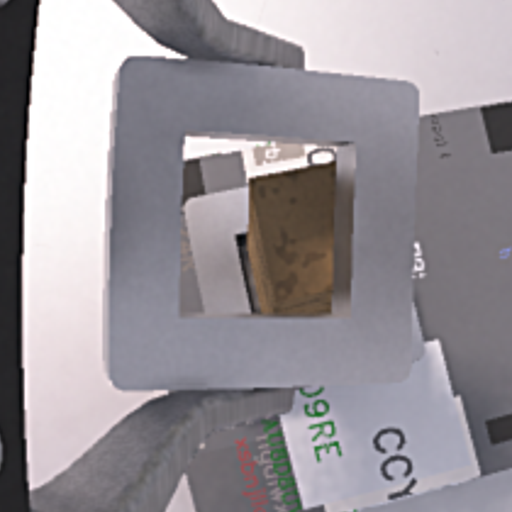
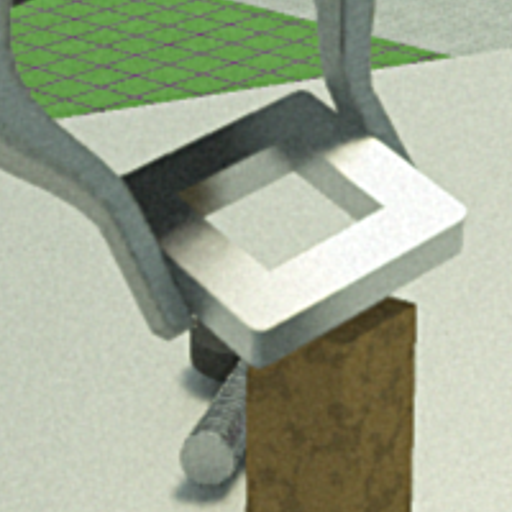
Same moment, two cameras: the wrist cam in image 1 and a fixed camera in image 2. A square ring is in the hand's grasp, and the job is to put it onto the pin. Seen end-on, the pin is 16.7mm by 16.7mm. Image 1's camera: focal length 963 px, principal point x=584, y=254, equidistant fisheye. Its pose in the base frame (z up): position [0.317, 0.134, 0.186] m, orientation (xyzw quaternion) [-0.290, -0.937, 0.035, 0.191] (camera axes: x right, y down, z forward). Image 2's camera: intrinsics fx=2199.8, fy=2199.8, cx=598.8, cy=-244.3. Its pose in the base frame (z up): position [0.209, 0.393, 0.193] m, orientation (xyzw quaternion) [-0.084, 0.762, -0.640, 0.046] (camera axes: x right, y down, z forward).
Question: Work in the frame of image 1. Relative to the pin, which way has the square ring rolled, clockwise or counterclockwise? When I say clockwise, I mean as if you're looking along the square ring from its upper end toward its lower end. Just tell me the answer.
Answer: Clockwise

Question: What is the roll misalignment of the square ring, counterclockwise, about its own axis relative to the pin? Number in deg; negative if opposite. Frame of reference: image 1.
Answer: -12

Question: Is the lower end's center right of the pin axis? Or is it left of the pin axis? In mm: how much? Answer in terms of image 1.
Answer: Left, 9.0 mm

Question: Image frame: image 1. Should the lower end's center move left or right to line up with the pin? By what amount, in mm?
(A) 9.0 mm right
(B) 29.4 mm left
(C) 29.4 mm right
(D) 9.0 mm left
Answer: A

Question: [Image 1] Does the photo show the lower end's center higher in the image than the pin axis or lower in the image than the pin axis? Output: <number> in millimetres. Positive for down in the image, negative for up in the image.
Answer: 2.4

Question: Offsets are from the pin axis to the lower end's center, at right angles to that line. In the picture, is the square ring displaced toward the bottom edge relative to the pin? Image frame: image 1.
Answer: Yes

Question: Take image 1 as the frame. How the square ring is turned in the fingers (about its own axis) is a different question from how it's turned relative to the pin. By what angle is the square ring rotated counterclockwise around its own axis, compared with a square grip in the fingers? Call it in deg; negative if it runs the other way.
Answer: 0

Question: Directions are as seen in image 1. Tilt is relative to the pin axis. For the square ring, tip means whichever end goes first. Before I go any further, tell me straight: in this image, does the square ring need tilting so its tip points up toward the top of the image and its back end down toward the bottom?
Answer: No

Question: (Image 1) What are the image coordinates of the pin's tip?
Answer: x=323, y=226

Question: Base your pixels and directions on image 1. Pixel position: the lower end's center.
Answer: x=254, y=227

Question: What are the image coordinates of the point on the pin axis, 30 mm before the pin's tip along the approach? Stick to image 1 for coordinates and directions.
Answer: x=346, y=165

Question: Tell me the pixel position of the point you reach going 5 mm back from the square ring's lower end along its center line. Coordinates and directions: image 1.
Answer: x=265, y=227

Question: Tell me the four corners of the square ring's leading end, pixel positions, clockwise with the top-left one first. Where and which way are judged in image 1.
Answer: x=113, y=63, x=398, y=89, x=389, y=375, x=103, y=382

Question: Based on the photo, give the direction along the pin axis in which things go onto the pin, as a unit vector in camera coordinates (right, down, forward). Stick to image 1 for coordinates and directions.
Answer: [-0.34, 0.18, 0.92]

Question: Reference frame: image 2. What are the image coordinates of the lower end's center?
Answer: x=281, y=238

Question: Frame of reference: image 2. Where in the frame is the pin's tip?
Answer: x=333, y=309

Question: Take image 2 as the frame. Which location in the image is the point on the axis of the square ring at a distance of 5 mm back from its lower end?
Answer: x=282, y=211

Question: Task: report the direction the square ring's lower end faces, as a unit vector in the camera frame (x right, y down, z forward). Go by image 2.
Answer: [-0.09, 0.88, 0.47]

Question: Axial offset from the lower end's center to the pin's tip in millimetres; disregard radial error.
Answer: 7.9 mm

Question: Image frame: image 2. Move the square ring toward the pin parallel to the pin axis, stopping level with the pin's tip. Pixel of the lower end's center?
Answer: x=281, y=292

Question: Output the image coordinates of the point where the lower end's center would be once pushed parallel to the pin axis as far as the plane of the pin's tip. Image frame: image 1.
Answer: x=253, y=239
